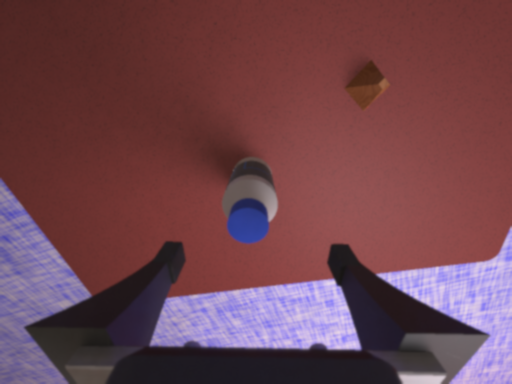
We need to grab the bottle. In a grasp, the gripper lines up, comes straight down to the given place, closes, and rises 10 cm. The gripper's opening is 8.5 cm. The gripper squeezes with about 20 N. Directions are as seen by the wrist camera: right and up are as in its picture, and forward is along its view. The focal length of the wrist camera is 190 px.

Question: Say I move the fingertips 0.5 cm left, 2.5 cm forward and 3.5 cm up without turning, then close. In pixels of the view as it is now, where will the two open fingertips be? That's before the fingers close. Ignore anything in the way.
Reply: [191, 192] and [308, 193]

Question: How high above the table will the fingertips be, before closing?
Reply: 7.8 cm

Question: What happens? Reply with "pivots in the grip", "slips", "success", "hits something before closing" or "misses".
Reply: slips
